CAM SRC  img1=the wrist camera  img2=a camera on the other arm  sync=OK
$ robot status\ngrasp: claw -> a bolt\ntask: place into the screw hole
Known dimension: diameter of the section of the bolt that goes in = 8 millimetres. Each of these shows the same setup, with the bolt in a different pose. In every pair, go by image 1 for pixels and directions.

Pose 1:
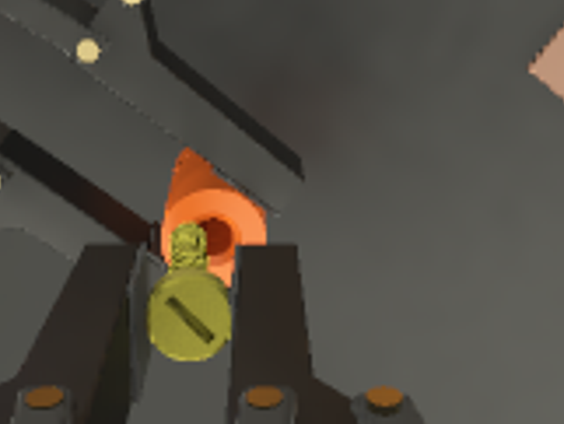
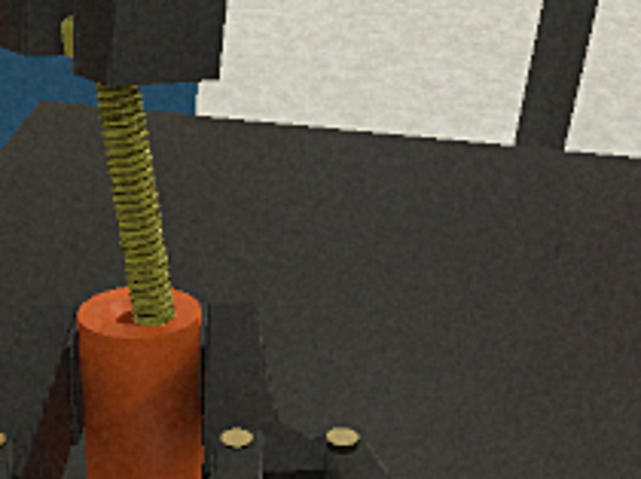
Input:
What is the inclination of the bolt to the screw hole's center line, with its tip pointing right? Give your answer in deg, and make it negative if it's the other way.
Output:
-2
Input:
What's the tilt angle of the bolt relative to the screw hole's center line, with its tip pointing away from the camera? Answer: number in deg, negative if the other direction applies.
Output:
6
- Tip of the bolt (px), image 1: [188, 239]
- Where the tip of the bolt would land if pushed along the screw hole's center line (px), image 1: [188, 238]

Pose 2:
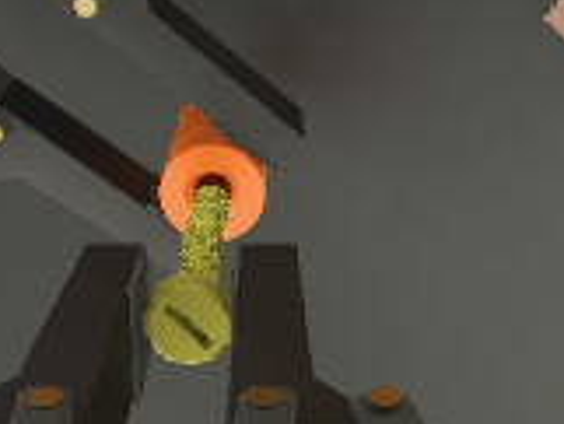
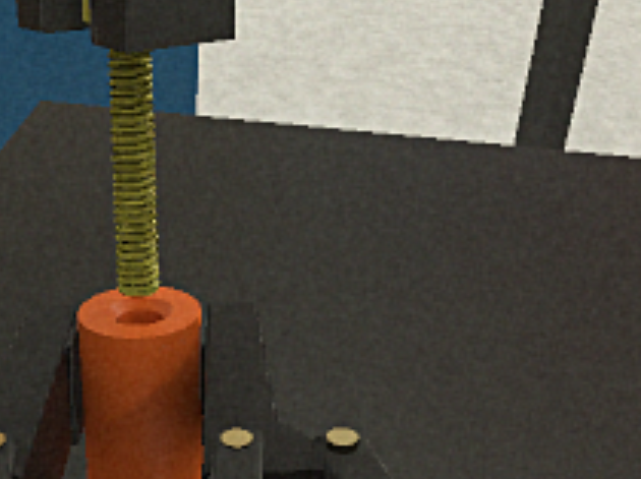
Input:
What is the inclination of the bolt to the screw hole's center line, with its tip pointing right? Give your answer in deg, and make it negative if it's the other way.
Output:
0
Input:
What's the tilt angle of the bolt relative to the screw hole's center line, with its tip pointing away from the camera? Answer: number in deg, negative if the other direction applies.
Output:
0
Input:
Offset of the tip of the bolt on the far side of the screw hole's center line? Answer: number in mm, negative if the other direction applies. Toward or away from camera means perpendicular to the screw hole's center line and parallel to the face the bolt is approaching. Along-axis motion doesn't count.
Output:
0.0
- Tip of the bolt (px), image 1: [211, 201]
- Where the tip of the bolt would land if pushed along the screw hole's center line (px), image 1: [212, 194]

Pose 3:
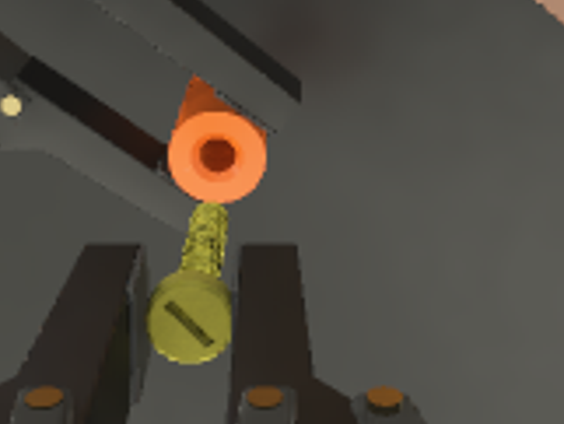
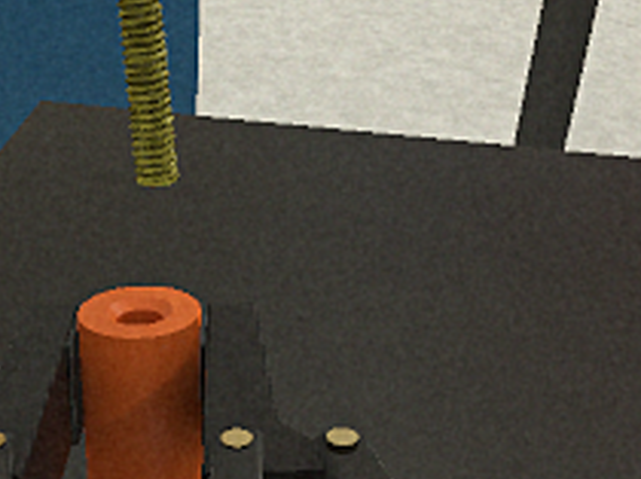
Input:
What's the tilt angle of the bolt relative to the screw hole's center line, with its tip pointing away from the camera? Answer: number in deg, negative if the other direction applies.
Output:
4
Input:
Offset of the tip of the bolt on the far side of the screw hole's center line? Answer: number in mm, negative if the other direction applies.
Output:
4.7
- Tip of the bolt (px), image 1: [210, 217]
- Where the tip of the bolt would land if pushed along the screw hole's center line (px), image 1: [217, 177]
